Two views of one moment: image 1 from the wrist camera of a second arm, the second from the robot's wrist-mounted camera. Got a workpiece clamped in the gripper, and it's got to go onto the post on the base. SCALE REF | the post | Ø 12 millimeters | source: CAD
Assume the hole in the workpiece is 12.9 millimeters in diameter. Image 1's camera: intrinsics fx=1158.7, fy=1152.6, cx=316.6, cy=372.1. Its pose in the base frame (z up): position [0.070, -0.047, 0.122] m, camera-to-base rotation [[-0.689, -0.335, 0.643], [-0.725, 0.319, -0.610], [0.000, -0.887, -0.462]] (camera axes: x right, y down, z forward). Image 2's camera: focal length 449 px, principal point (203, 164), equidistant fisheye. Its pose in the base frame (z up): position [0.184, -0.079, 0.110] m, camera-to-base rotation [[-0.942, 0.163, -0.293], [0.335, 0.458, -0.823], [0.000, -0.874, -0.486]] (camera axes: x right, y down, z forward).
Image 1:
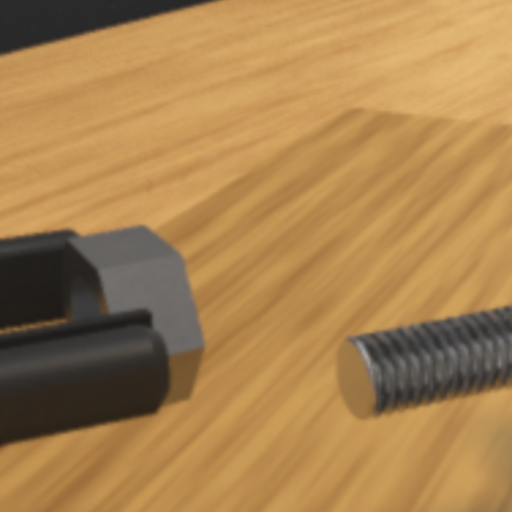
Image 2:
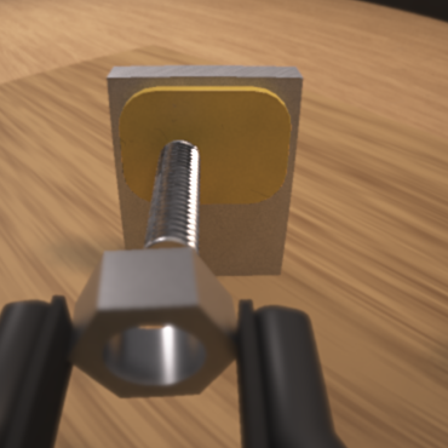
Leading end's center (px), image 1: (169, 311)
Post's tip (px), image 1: (352, 379)
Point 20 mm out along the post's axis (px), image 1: (212, 408)
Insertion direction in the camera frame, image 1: [0.91, -0.19, 0.36]
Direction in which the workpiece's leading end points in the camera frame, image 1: [0.87, -0.23, 0.43]
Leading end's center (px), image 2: (152, 300)
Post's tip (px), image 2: (170, 261)
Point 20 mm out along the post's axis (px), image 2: (163, 338)
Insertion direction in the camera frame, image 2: [0.00, -0.49, 0.87]
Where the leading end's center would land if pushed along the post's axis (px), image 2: (165, 202)
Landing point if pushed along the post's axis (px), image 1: (352, 279)
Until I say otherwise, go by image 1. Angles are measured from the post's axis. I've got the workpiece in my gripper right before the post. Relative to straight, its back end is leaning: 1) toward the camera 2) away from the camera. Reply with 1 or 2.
1
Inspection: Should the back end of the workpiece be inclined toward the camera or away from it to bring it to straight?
The back end should be inclined 4.7° away from the camera.
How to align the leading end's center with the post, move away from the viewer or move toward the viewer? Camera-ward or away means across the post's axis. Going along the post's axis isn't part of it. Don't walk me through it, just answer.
Away
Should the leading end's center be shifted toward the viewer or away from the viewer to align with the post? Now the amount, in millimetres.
Away, 6.5 mm
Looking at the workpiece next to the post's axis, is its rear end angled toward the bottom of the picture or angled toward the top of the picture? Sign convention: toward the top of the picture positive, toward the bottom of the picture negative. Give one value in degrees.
-2.8
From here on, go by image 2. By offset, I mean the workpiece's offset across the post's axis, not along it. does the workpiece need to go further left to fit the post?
no
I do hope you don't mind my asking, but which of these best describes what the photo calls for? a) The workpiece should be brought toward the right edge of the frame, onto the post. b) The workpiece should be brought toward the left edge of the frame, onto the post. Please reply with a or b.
a
